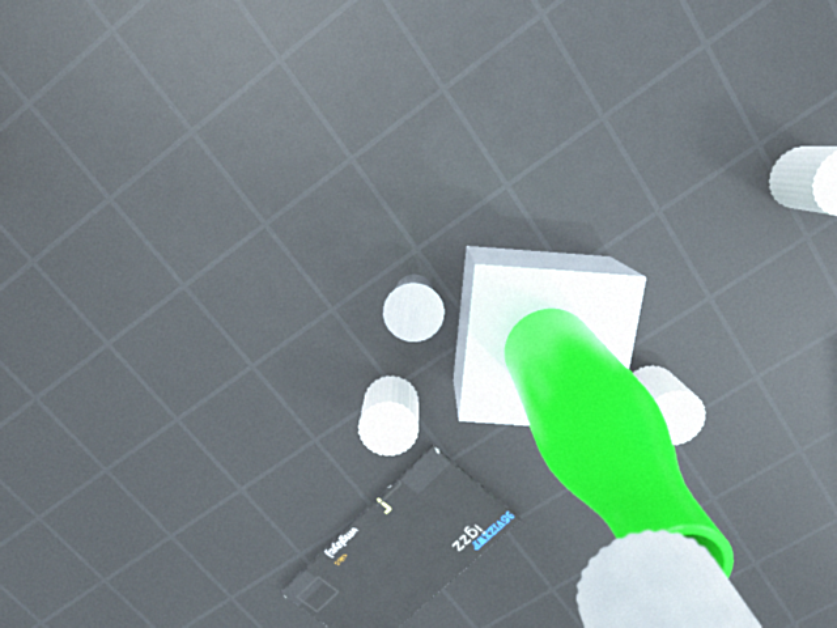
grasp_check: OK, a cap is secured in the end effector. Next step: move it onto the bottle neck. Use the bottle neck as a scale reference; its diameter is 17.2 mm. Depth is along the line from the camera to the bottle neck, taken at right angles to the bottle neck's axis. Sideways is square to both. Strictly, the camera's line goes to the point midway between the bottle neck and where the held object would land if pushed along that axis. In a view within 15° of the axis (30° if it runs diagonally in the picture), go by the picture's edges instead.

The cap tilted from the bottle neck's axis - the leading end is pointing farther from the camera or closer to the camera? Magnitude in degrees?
0°

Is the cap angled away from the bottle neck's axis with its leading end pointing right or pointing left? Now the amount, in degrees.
0°

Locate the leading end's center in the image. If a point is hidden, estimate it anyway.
(647, 590)

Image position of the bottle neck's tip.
(685, 566)

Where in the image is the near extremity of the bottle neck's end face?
(665, 531)

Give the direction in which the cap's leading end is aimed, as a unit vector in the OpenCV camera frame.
[0.00, -0.29, 0.96]

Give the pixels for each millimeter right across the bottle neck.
5.7

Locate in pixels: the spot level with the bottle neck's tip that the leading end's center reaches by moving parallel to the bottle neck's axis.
(636, 569)

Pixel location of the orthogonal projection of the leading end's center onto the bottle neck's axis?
(698, 588)

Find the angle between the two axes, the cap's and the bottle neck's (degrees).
0°

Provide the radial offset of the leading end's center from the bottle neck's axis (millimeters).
8.7 mm
